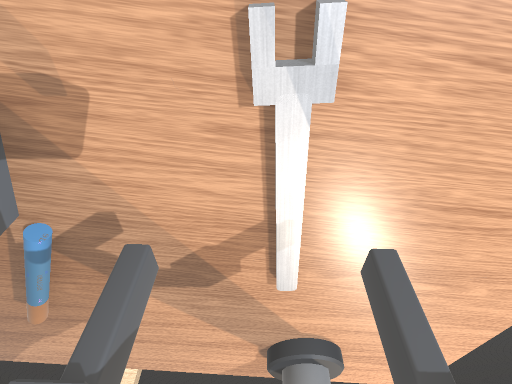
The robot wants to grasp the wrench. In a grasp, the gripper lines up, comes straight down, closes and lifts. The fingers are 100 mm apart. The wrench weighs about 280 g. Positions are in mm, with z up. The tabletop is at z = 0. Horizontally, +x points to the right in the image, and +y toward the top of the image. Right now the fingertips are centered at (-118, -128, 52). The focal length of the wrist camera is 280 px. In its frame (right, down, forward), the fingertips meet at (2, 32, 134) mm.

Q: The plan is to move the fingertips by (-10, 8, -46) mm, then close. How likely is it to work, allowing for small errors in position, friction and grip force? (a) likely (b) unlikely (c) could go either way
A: a

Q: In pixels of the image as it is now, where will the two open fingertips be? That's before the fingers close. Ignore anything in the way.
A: (159, 183) and (329, 186)
